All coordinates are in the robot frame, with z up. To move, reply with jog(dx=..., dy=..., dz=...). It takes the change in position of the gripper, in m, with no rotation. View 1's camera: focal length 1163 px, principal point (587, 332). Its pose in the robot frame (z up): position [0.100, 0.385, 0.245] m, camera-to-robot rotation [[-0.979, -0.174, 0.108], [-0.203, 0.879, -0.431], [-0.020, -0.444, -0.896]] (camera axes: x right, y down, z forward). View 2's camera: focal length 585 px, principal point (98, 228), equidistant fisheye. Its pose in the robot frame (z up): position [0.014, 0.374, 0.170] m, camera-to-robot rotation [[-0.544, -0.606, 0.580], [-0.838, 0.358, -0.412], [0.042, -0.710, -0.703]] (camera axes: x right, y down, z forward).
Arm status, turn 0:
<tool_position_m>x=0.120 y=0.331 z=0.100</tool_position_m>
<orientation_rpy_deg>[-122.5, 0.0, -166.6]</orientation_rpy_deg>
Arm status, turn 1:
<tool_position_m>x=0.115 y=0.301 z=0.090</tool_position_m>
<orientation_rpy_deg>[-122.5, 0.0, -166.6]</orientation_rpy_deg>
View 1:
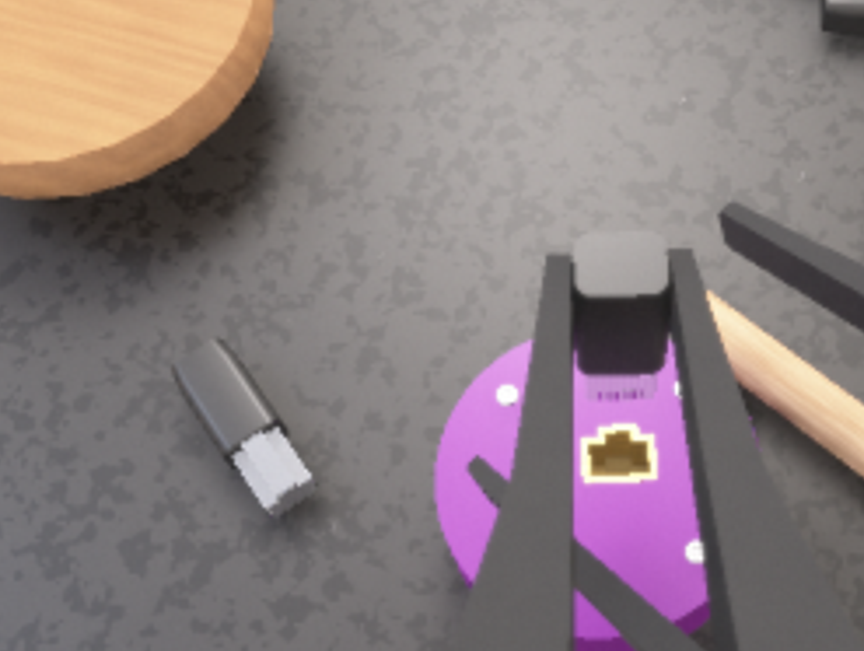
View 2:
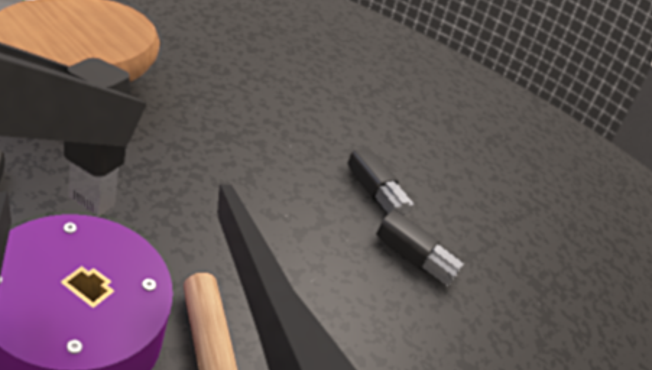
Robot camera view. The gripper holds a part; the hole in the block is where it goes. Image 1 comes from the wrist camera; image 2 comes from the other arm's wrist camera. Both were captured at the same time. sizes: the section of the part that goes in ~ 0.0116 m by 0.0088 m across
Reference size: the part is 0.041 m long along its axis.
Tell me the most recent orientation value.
[-122.5, 0.0, -166.6]
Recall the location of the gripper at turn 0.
x=0.120 y=0.331 z=0.100
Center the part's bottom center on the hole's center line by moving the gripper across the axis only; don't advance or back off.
jog(dx=0.000, dy=0.000, dz=0.000)
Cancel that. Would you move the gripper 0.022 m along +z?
jog(dx=0.000, dy=0.000, dz=0.022)
